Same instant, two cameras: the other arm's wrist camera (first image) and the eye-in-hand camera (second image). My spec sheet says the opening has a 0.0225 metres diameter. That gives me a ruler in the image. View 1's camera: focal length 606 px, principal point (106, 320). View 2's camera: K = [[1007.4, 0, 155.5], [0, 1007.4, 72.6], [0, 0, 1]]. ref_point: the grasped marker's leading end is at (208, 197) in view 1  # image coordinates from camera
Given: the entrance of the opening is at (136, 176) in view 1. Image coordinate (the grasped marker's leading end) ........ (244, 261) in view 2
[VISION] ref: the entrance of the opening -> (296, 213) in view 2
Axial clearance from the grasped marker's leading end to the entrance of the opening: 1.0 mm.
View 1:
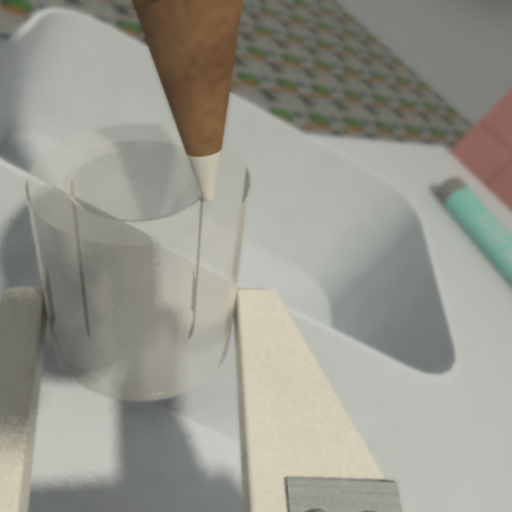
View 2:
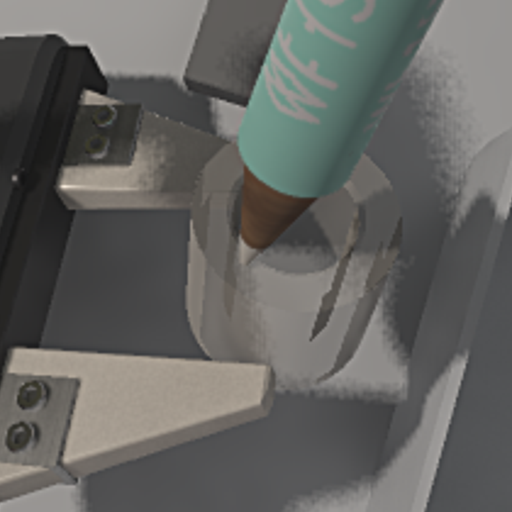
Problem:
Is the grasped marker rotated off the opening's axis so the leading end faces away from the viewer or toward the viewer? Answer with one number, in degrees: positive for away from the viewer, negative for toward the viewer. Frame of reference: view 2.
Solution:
-9

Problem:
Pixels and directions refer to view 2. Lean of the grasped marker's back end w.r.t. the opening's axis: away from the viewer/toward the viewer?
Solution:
Away

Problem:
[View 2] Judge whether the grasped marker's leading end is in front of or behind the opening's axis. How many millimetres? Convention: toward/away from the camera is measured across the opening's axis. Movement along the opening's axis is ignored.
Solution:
11.8 mm in front

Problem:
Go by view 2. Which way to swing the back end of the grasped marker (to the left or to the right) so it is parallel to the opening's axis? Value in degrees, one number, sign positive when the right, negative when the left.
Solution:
-9

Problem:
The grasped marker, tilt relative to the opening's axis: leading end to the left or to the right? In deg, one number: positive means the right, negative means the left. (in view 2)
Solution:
-9
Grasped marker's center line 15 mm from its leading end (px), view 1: (198, 99)
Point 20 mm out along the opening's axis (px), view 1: (133, 55)
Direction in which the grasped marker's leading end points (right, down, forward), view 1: [0.19, 0.81, 0.56]
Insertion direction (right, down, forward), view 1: [0.05, 0.71, 0.70]
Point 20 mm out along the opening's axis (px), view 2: (310, 152)
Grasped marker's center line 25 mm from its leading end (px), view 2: (285, 172)
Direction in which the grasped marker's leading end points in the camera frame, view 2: [-0.19, 0.68, 0.71]
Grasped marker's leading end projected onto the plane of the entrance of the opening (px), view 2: (244, 263)
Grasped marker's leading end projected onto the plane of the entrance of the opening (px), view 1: (208, 202)

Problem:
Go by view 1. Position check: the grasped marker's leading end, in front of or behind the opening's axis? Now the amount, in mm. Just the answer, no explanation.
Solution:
7.6 mm in front

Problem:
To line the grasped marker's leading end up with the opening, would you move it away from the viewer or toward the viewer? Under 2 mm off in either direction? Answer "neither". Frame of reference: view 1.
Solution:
Away
